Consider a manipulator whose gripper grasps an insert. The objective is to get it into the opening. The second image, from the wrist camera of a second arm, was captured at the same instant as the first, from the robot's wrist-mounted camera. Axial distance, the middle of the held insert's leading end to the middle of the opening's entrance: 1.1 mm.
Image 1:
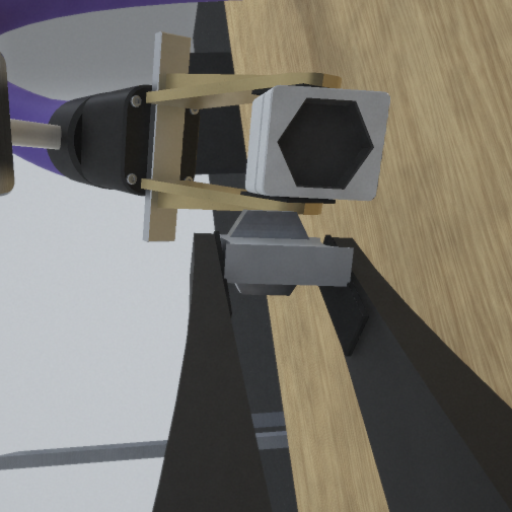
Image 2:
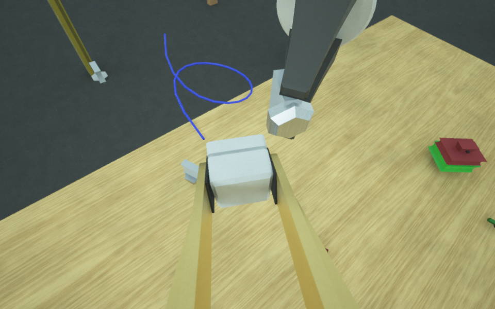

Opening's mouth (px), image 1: (325, 144)
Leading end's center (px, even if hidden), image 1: (261, 249)
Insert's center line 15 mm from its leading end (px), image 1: (274, 257)
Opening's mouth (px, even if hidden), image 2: (236, 154)
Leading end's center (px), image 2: (292, 128)
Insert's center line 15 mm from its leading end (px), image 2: (284, 106)
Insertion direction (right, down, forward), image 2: [0.17, 0.84, -0.51]
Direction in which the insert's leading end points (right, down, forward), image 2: [0.19, 0.85, -0.49]
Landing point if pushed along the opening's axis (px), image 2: (293, 130)
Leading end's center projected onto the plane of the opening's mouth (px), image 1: (260, 248)
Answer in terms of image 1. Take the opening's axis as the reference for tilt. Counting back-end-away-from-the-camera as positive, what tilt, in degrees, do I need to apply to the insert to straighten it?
2 degrees
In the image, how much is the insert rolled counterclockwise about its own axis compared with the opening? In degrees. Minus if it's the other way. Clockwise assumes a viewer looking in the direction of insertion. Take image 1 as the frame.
1
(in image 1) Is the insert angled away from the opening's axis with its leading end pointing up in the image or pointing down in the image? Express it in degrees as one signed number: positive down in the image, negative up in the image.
1
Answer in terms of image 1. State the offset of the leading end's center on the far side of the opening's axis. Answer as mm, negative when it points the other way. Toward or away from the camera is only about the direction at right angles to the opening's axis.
-12.1
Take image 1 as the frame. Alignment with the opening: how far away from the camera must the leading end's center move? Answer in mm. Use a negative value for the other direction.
12.1
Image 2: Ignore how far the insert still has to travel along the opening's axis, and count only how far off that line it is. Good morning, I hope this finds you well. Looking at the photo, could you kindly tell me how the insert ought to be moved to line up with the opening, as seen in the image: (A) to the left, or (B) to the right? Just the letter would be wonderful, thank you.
A
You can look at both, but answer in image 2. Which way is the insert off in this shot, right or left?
It's off to the right.
